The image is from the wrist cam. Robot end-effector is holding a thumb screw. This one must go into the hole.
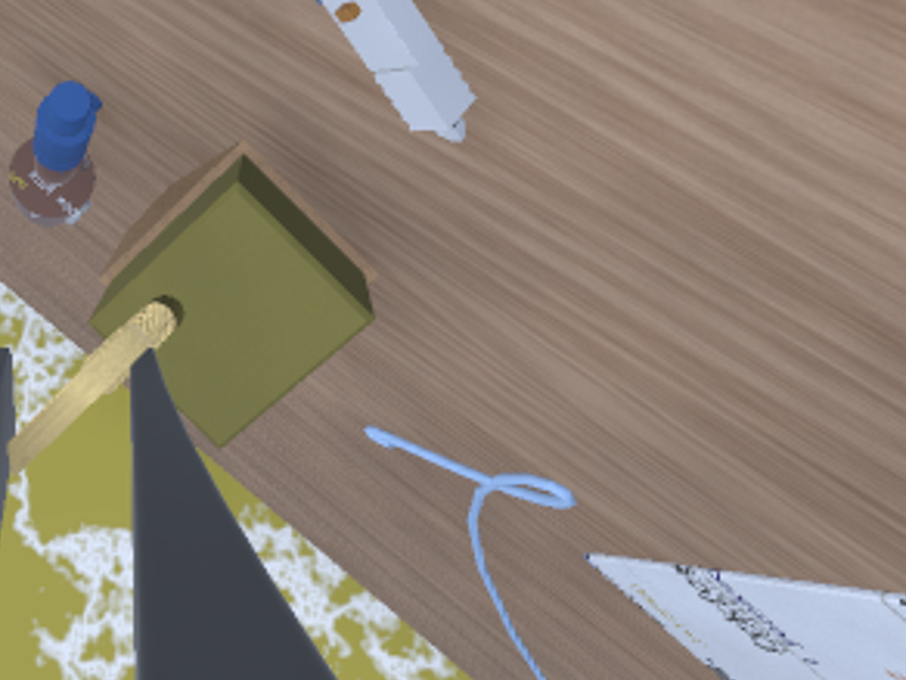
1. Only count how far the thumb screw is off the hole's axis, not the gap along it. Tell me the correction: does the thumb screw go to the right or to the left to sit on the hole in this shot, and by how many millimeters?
To the right, 1.1 millimeters
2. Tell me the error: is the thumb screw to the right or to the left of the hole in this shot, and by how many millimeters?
To the left, 1.1 millimeters
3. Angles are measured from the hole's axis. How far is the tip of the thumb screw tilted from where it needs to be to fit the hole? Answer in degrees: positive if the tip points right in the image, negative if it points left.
+12°
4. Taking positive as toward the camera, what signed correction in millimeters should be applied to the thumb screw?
-1.2 mm
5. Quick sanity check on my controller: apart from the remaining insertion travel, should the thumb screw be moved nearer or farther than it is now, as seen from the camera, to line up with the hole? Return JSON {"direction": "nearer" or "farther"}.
{"direction": "farther"}
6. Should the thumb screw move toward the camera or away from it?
away
